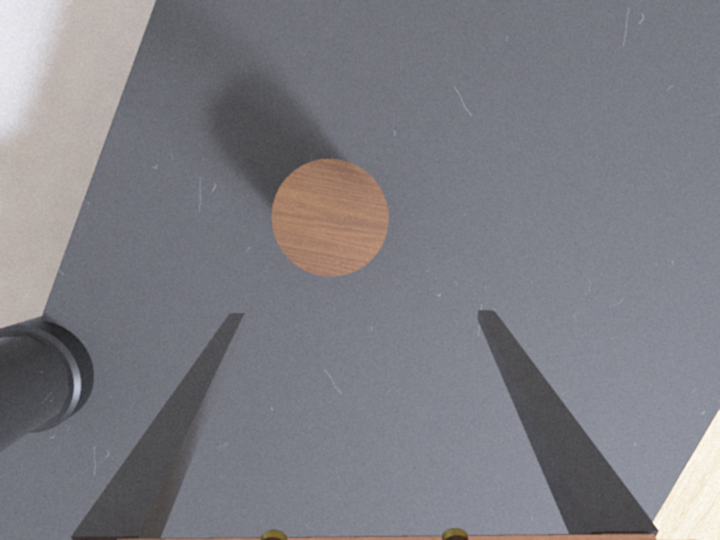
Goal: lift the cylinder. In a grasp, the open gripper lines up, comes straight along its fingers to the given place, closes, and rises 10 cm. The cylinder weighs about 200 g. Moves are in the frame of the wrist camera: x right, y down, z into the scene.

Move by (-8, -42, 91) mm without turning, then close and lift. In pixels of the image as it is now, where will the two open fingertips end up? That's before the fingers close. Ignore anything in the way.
(272, 233) and (422, 231)

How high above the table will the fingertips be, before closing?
74 mm

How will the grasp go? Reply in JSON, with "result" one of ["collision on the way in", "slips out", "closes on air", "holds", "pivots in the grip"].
{"result": "holds"}

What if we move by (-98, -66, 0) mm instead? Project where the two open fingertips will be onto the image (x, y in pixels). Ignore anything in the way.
(3, 155) and (235, 152)

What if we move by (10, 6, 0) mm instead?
(269, 331) and (501, 329)

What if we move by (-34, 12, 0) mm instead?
(162, 345) and (394, 342)

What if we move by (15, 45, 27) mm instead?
(294, 404) and (494, 402)

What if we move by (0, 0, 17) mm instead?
(256, 312) and (466, 309)

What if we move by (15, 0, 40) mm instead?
(297, 307) and (484, 305)

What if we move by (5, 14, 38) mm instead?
(277, 335) and (466, 333)

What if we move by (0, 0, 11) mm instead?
(252, 313) and (470, 311)
